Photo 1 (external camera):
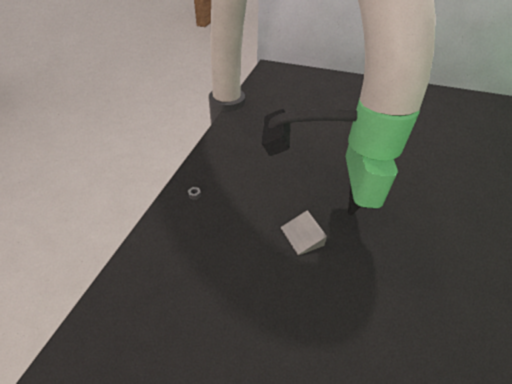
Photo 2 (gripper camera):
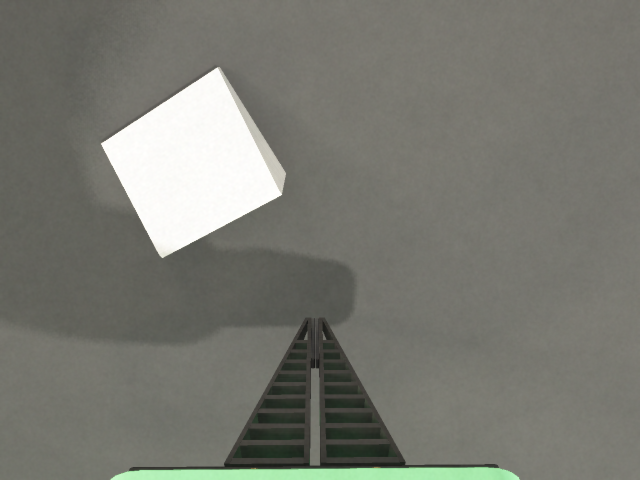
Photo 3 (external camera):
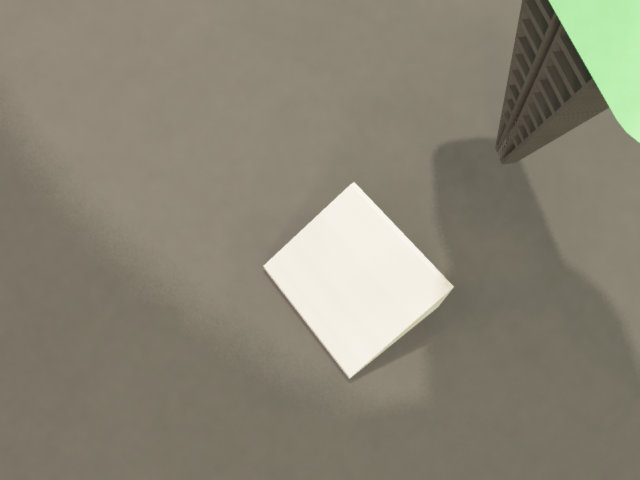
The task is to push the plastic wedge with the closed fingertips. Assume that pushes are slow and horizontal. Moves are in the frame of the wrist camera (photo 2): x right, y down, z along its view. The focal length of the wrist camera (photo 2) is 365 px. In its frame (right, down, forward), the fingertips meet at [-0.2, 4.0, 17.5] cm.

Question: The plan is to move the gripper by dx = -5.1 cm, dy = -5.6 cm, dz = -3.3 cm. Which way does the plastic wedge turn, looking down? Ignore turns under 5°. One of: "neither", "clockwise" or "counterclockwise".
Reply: clockwise
